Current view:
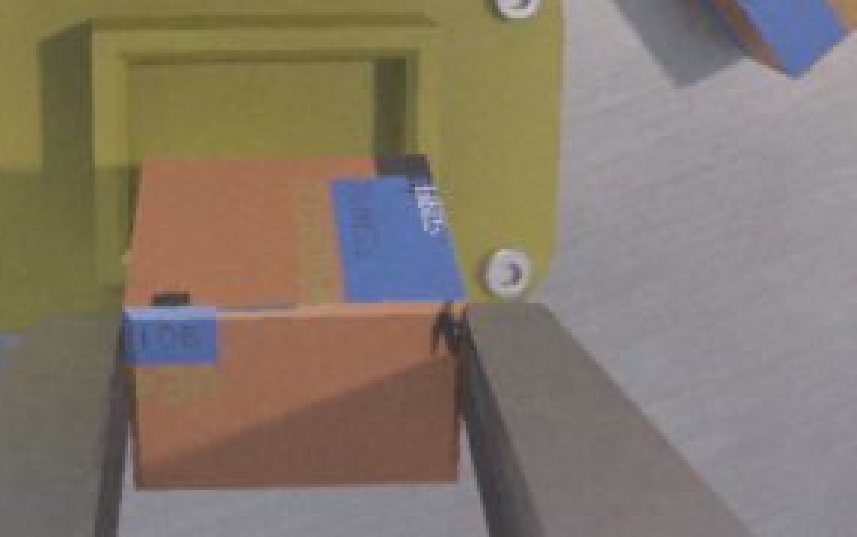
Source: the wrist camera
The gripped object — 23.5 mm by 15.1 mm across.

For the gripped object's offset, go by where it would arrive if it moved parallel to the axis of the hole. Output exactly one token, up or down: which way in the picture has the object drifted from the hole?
down
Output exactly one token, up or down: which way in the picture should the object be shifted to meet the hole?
up
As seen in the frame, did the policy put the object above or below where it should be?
Below
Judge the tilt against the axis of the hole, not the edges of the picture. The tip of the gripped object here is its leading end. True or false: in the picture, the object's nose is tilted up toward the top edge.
True
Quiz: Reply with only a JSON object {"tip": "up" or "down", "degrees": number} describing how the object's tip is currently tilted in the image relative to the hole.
{"tip": "up", "degrees": 9}
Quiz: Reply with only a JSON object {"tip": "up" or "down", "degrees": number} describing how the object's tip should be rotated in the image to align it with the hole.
{"tip": "down", "degrees": 9}
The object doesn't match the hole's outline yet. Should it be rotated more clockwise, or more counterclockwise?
It should be rotated more clockwise.
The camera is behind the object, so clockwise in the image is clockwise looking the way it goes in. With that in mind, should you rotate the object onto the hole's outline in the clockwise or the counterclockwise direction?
Rotate it in the clockwise direction.
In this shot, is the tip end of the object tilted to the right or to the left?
It's tilted to the right.
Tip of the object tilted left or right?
Right
